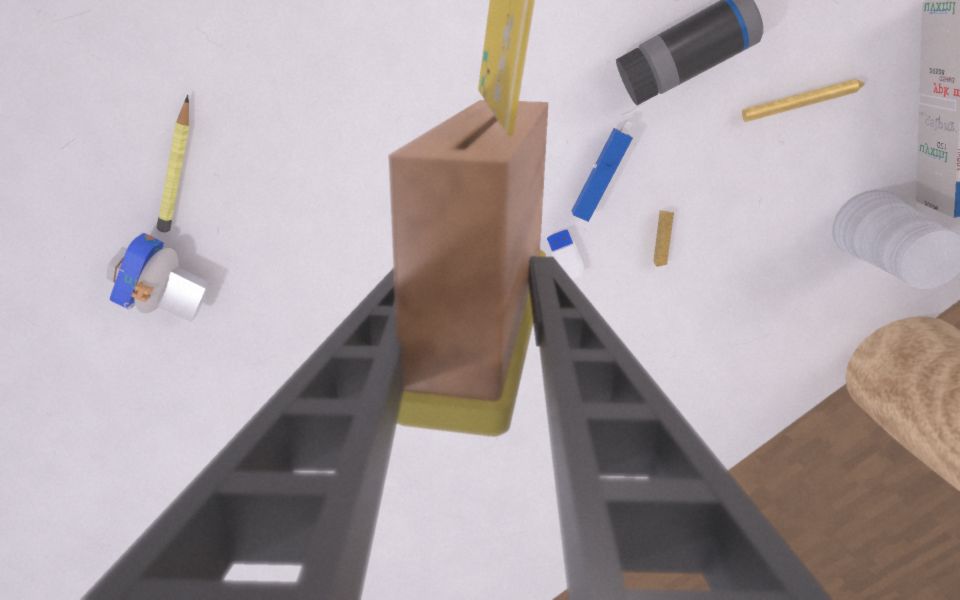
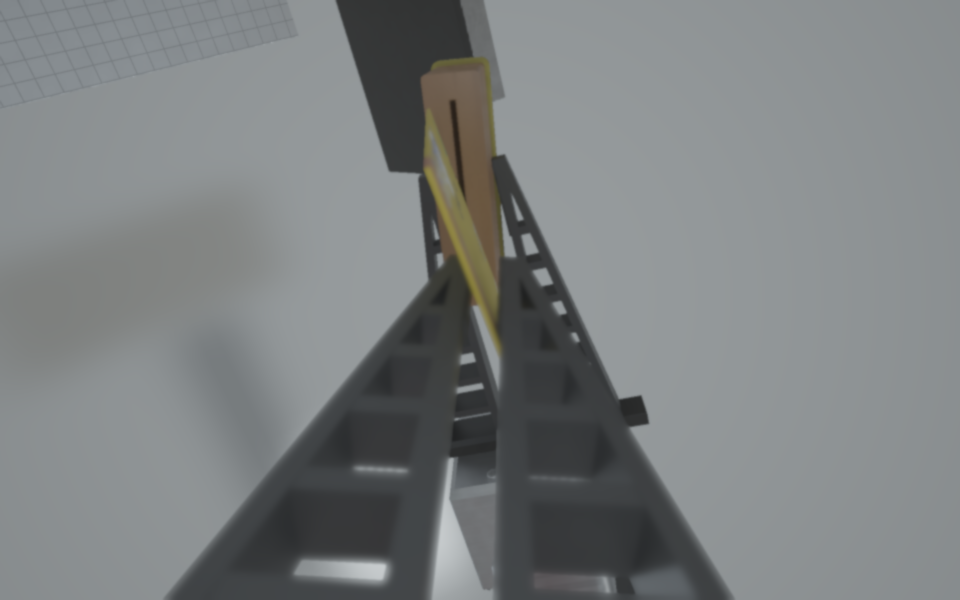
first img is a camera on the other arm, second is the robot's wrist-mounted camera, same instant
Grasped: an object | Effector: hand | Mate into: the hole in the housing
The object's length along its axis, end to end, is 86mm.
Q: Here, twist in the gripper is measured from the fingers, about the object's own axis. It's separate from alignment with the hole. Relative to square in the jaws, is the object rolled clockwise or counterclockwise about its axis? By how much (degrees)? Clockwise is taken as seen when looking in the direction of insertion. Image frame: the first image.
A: Counterclockwise, 21.6°

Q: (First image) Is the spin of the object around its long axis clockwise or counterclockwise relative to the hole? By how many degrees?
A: Counterclockwise, 14.6°

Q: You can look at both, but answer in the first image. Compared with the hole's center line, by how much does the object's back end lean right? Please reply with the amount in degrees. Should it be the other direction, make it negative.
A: 7.2

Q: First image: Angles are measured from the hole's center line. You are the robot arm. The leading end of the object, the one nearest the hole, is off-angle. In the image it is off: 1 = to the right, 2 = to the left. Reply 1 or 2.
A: 2
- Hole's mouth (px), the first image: (489, 121)
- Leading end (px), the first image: (491, 108)
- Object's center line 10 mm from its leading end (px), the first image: (500, 47)
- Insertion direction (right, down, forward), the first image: [-0.01, 0.92, 0.40]
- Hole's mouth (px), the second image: (462, 198)
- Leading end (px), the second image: (462, 200)
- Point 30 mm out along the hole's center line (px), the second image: (453, 230)
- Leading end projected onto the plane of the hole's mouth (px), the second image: (463, 198)
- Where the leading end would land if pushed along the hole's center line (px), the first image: (491, 121)
